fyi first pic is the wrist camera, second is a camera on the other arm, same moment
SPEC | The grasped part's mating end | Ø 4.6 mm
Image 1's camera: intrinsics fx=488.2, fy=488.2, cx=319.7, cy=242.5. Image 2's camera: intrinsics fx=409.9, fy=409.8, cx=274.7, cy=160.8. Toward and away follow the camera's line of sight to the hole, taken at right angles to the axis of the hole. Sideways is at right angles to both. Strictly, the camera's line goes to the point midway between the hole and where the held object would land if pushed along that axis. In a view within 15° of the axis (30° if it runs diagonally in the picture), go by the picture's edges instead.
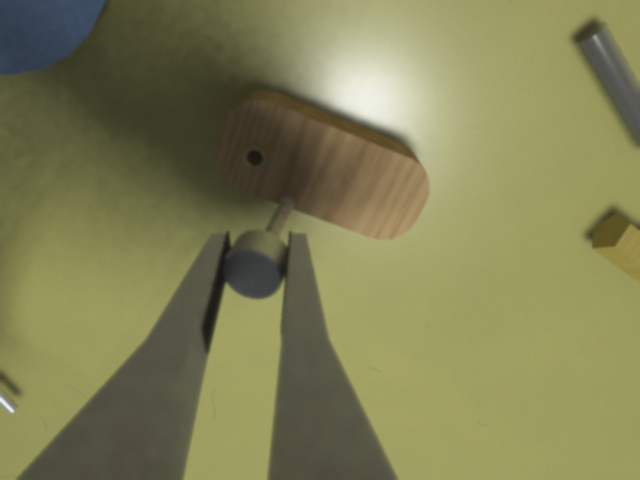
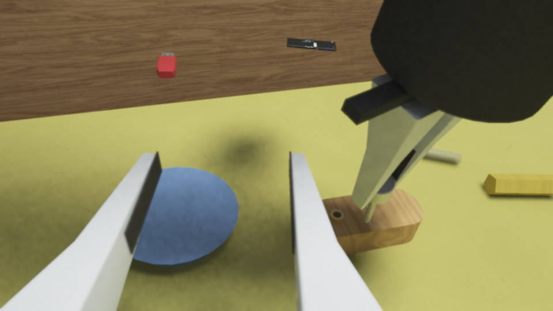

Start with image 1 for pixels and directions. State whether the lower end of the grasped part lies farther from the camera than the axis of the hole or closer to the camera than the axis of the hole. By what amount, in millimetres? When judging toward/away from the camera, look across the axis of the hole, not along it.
farther, 10 mm
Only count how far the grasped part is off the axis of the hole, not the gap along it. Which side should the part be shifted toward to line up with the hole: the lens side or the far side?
the lens side
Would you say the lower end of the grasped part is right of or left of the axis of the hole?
right
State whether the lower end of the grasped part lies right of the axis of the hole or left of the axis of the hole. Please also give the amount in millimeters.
right, 14 mm
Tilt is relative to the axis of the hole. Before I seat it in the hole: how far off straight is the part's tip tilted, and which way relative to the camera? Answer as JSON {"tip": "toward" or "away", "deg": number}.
{"tip": "toward", "deg": 9}
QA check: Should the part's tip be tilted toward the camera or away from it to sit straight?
The tip should be tilted 9° away from the camera.
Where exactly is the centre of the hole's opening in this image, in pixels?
x=254, y=158
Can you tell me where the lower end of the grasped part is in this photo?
x=287, y=202
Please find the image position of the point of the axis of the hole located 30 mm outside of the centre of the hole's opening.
x=240, y=191
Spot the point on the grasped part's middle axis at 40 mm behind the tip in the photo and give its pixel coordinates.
x=251, y=275
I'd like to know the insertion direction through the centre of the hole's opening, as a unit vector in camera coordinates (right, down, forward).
[0.00, -0.44, 0.90]
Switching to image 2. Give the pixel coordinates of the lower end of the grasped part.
x=366, y=219
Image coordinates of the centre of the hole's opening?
x=337, y=214
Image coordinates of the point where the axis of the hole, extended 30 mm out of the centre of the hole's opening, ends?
x=346, y=178
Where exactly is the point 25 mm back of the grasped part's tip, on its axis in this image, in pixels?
x=374, y=196
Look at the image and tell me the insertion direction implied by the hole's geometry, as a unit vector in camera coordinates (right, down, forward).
[-0.07, 0.75, 0.66]
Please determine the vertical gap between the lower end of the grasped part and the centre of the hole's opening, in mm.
2 mm
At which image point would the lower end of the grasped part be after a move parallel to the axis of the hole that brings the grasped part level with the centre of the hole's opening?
x=365, y=222
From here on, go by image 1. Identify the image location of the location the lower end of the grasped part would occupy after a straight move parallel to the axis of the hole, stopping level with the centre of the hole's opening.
x=288, y=199
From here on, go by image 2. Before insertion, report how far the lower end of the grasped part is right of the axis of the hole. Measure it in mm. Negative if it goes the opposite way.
17
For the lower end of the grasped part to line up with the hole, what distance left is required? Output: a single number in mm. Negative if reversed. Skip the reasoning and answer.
17
